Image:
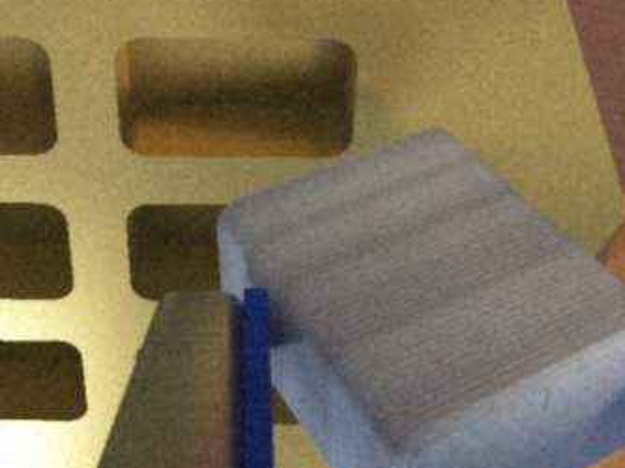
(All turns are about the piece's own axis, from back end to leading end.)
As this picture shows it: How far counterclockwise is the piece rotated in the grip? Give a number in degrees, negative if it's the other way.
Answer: +3
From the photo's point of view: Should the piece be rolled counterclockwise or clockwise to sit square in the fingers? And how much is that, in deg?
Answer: 3° clockwise
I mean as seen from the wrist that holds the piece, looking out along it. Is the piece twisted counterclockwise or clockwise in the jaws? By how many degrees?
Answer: 3° counterclockwise
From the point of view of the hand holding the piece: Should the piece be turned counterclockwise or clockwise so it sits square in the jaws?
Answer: Clockwise
